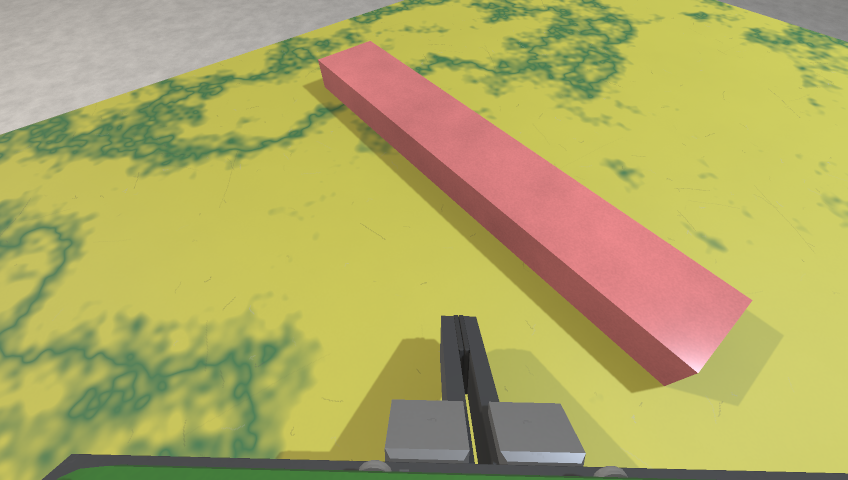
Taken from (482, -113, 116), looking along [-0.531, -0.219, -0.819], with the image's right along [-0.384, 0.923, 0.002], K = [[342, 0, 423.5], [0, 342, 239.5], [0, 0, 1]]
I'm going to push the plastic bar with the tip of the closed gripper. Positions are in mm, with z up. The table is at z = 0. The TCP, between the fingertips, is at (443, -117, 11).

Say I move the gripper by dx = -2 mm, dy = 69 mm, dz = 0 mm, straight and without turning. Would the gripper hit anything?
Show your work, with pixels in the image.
Path of the gripper's tip: (457, 334) to (695, 420)
Height above the table: 11 mm to 11 mm
Nothing is in the way.
Answer: No

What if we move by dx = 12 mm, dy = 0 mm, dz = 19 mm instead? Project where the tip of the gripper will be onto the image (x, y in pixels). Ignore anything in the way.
(448, 349)

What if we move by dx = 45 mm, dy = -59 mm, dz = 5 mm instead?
(198, 394)

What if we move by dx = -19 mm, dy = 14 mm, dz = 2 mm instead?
(516, 296)

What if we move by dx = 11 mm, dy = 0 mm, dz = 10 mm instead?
(446, 358)
